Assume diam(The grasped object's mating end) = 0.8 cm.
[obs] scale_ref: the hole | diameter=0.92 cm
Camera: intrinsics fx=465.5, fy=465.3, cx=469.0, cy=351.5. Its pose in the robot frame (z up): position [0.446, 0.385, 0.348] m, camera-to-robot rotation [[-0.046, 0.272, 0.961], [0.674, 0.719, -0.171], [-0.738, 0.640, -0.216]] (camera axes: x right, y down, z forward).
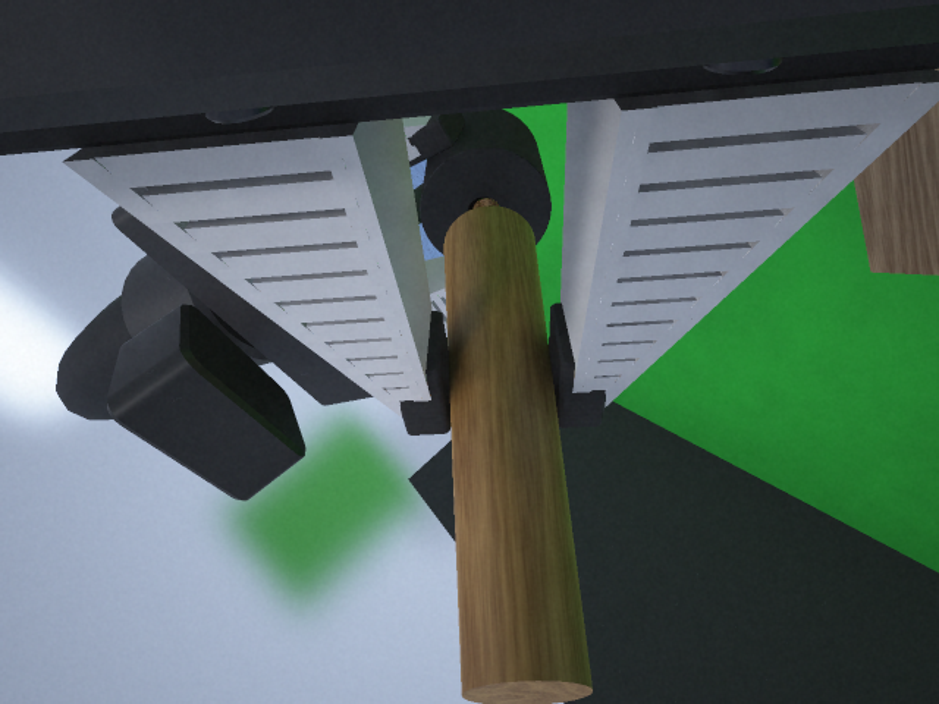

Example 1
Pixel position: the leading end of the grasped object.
[486, 210]
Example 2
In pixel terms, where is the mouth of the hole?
[483, 211]
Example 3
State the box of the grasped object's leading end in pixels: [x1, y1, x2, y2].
[472, 197, 499, 222]
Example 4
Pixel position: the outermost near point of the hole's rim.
[482, 197]
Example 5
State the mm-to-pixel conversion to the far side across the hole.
3.2
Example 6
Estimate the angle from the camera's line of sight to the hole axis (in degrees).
28°
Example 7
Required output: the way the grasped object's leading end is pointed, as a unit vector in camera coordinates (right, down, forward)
[-0.02, -0.71, 0.71]
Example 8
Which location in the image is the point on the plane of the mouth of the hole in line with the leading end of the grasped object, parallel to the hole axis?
[486, 205]
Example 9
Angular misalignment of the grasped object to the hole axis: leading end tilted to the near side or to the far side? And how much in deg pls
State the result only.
0°
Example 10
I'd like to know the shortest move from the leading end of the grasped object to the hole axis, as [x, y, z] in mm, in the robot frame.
[1.8, 0.3, 1.1]
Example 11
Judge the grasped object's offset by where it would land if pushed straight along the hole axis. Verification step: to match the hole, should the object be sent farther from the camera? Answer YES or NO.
YES
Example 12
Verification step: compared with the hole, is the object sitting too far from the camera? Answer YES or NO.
NO
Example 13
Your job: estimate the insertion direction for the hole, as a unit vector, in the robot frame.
[0.49, -0.63, -0.61]
